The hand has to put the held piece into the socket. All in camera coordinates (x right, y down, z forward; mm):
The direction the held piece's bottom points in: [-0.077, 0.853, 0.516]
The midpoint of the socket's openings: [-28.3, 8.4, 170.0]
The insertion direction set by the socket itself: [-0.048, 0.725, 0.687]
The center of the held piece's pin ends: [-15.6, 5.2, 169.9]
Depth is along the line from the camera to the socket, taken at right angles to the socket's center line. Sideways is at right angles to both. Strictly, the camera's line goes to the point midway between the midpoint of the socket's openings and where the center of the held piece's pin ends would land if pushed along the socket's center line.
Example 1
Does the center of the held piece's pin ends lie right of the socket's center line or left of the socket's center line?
Right

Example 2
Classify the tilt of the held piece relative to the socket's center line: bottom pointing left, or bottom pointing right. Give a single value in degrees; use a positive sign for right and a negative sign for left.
-3

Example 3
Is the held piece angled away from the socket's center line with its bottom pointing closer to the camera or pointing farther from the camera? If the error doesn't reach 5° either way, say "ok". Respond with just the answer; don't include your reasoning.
Closer

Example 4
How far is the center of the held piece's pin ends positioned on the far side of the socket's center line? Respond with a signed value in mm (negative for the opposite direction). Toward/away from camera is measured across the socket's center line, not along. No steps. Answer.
0
